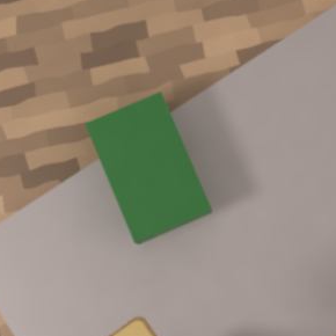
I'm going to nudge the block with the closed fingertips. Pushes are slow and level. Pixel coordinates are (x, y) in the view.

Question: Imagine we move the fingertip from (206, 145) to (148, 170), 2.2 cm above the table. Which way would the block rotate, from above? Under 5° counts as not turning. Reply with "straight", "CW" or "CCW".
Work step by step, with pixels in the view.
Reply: In the view, it goes mostly left.
The center of mass is at (149, 169).
The push's line passes through the center of mass.
Pushing left, through the center of mass, slides it with almost no turn.
Answer: straight
